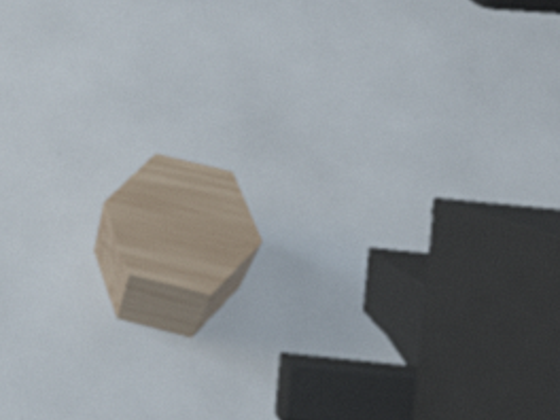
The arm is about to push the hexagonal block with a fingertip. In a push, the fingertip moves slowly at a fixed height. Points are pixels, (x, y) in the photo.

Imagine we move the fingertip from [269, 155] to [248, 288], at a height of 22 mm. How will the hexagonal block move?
It slides, and turns clockwise by about 25° (seen from above).

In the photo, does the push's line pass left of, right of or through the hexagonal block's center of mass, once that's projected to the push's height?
Right of it
